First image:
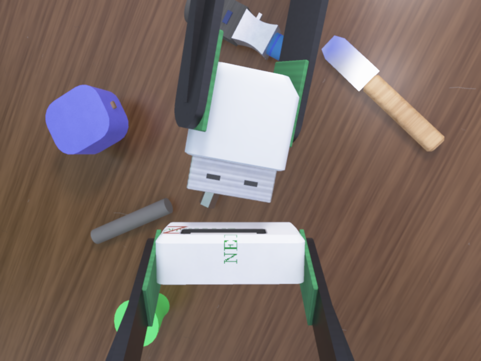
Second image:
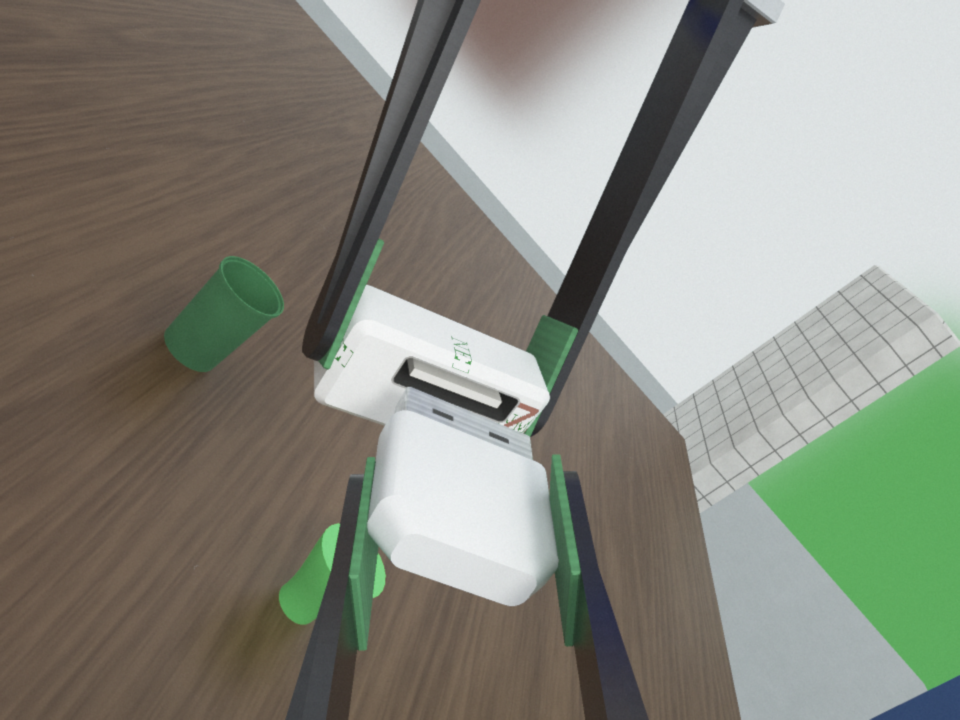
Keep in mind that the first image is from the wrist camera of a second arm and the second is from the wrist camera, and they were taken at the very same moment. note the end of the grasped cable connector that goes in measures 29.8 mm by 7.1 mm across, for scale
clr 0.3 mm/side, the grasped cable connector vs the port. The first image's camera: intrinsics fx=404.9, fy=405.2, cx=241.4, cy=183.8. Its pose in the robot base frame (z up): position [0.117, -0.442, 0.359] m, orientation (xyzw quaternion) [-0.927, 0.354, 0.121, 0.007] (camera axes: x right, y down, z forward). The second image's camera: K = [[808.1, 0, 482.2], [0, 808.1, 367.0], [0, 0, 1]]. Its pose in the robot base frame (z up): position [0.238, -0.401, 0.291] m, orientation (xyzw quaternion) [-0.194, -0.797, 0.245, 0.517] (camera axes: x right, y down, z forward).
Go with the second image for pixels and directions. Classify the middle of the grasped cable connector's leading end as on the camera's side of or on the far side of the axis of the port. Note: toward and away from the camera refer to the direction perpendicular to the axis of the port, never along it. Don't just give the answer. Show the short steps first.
The second image: leading end at [463, 423], port at [457, 391]
The first image: leading end at [228, 194], port at [223, 231]
Let g be the gap along the axis, d the offset away from the second image's camera, and s the offset to the right in the second image
s ≈ -0.4 mm
In the second image it looks 7.1 mm out along the axis: 0.64 g + 0.77 d = 7.1
In the first image it looks 13.1 mm out along the axis: 0.97 g + 0.18 d - 0.15 s = 13.1
Solving: g = 13.9 mm, d = -2.3 mm
Answer: Camera's side
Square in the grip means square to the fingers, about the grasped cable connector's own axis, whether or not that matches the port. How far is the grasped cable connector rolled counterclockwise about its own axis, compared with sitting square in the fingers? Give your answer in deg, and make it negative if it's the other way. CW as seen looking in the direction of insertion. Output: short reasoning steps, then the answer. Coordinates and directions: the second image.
Across its leading end, its midline runs from [400, 397] to [523, 448]
Square in the fingers, that would run from [394, 424] to [532, 422]
So it's rolled about 27° clockwise
Answer: -27
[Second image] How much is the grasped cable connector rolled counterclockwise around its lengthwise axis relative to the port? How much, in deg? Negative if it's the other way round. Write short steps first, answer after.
Across its leading end, its midline runs from [400, 397] to [523, 448]
Matched to the port, that would run from [402, 393] to [521, 451]
So it's rolled about 4° counterclockwise
Answer: +4
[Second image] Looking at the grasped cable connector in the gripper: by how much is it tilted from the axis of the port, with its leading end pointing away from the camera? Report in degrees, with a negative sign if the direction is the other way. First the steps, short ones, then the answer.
Leading end at [463, 423]
30 mm back along its center line: [464, 517]
If it were straight, that would be at [488, 528]
The difference has a component of 13.6 px towards the camera
At about 3.59 px/mm, that's 13.6 / 3.59 = 3.8 mm
Its back end leans asin(3.8 / 30) = 7° that way, so its leading end points away from the camera
Answer: +7
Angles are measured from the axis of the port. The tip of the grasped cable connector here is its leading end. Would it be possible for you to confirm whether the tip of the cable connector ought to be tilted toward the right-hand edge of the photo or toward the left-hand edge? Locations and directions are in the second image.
It ought to be tilted toward the left-hand edge.
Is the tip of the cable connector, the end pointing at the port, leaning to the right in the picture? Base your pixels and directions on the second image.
Yes
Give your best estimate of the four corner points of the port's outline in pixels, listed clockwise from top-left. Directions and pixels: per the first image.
[182, 229], [264, 228], [266, 233], [179, 234]
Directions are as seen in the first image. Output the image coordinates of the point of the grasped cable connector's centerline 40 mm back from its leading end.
[249, 80]
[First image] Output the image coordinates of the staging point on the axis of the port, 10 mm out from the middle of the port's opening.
[223, 204]
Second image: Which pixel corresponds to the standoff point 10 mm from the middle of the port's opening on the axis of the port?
[464, 419]
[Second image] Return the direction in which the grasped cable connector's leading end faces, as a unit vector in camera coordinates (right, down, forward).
[-0.03, -0.52, 0.85]
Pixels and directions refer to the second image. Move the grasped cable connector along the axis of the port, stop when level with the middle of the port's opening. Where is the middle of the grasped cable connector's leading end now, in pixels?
[454, 384]
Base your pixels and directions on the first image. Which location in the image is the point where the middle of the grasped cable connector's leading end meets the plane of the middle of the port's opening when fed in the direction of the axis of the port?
[228, 232]
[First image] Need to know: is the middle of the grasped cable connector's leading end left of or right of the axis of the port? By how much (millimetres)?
Right, 1.8 mm
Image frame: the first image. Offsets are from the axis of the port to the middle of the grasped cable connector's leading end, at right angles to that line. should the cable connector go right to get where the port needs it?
no
